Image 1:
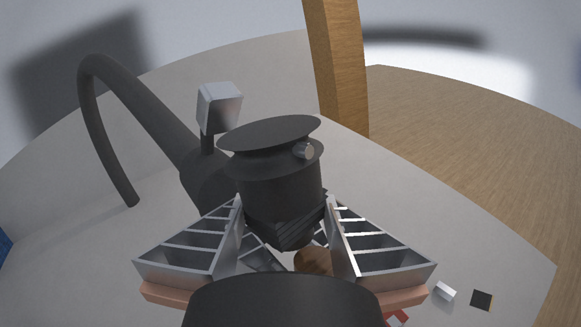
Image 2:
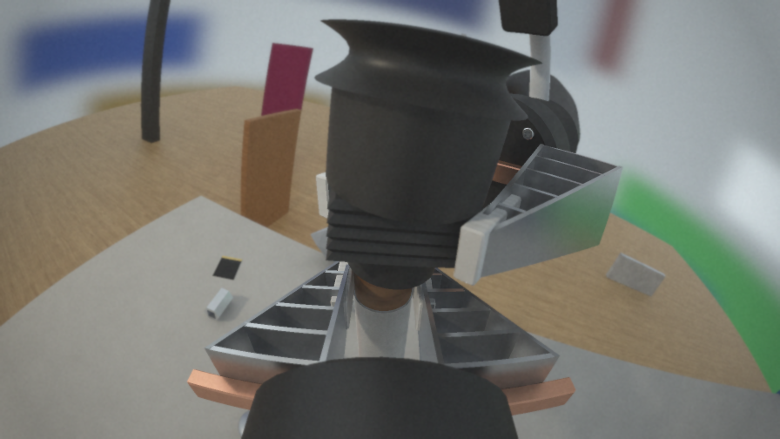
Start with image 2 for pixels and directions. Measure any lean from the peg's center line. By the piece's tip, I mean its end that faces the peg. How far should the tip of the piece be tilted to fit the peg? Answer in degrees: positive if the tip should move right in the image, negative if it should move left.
+6°
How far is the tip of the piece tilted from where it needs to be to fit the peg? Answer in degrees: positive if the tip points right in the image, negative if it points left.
-6°
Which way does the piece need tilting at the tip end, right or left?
Right
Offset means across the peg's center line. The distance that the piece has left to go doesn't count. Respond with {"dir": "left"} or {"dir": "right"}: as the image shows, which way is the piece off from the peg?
{"dir": "right"}
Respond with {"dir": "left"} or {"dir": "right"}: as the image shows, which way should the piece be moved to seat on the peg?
{"dir": "left"}
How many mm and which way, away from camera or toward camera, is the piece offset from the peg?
18.4 mm toward the camera.
